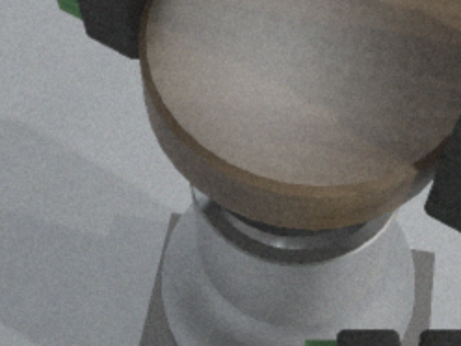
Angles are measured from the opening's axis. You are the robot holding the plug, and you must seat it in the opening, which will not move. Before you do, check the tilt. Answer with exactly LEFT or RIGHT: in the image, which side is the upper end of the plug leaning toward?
RIGHT
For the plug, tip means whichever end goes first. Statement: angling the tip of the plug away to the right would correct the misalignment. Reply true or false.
true
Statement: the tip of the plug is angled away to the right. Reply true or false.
false
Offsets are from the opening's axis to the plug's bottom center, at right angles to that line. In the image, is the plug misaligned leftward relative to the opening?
Yes
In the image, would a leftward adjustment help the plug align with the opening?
No
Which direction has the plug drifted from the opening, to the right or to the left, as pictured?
It has drifted to the left.
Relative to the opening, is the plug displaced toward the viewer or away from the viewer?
Toward the viewer
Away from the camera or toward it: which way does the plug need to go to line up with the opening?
away
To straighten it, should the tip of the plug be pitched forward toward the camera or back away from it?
The tip should be pitched forward toward the camera.
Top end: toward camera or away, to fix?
away
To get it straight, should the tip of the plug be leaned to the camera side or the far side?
Lean it 2° to the camera side.
